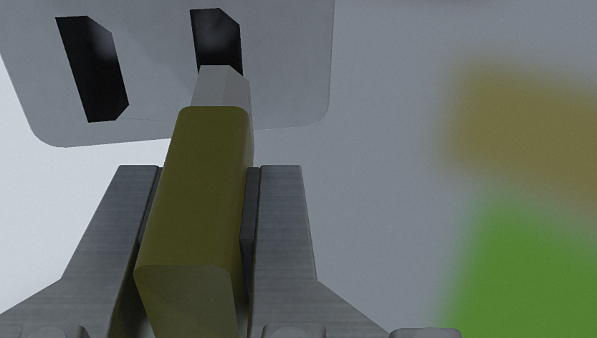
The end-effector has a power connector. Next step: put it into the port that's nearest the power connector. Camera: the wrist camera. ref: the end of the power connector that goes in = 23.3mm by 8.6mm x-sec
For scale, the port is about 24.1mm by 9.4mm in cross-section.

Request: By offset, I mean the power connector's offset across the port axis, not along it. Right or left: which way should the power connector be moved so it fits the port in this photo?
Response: left
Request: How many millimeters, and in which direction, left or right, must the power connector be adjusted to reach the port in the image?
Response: 1.1 mm, left
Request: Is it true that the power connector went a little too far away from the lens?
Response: Yes
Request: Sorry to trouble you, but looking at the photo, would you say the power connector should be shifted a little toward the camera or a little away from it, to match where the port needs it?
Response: toward
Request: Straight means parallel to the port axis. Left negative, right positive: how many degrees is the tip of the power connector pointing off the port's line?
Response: 9.3°
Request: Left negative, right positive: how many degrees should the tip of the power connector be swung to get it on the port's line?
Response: -9.3°
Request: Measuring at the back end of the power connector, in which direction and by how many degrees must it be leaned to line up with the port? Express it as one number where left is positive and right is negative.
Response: -9.3°
